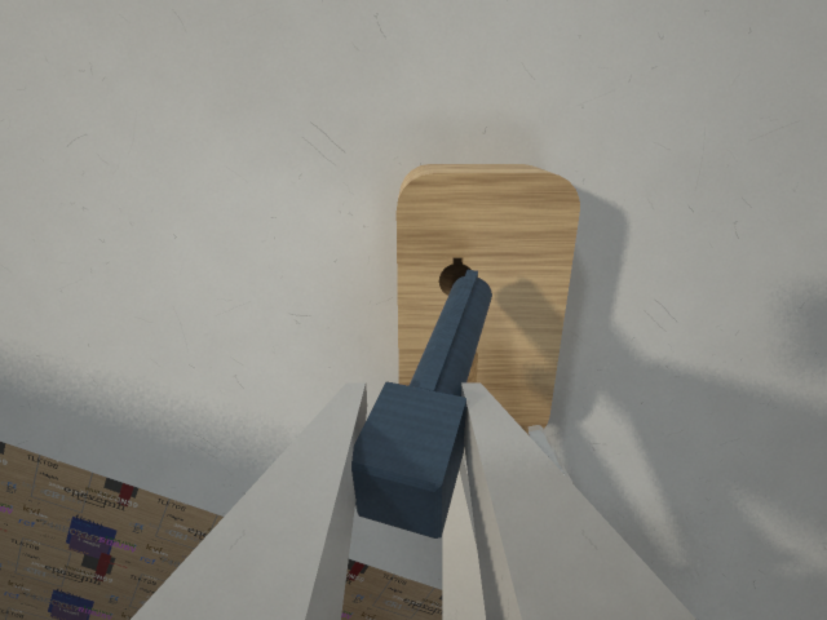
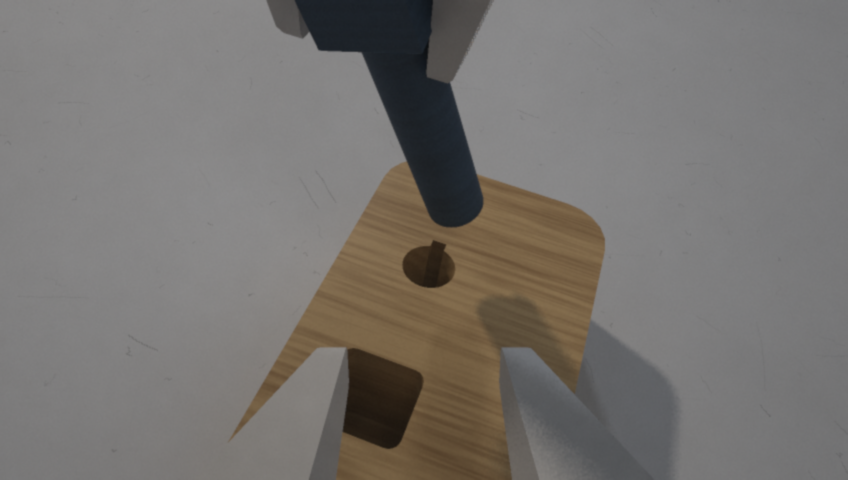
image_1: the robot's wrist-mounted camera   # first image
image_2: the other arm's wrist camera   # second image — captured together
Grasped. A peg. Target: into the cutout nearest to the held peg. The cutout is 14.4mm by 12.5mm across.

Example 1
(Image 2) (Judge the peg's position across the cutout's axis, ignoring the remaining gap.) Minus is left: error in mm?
2.9 mm
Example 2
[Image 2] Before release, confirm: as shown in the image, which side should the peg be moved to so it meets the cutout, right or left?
Left
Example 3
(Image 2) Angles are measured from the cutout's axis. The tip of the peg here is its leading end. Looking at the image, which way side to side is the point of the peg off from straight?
Right
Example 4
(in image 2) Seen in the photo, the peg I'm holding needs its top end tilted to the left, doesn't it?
No
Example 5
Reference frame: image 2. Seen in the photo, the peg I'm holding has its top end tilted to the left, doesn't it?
Yes
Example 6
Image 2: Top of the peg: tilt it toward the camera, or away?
Away
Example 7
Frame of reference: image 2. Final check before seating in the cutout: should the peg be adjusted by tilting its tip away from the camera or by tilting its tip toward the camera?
It should be adjusted by tilting its tip 11° toward the camera.
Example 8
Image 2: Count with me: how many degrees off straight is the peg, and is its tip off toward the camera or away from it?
11 degrees, away from the camera.
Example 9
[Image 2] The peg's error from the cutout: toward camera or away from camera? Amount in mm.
Away from camera, 2.4 mm.
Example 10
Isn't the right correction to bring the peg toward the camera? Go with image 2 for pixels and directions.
Yes
